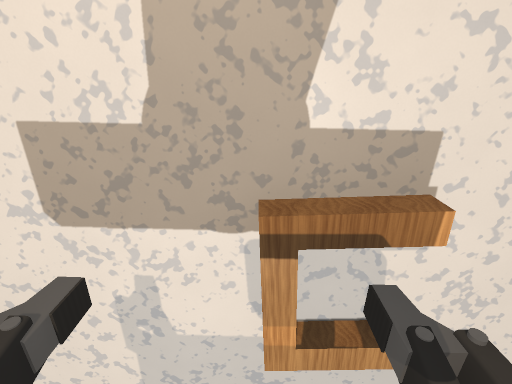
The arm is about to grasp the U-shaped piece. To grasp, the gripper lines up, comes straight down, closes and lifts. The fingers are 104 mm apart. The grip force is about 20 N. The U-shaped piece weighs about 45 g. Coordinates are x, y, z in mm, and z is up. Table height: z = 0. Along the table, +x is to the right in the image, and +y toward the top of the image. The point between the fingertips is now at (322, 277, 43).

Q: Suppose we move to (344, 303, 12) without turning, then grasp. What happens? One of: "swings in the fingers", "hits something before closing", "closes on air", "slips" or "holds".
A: hits something before closing

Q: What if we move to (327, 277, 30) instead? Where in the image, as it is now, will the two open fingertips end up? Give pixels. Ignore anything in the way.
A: (117, 268) and (364, 275)
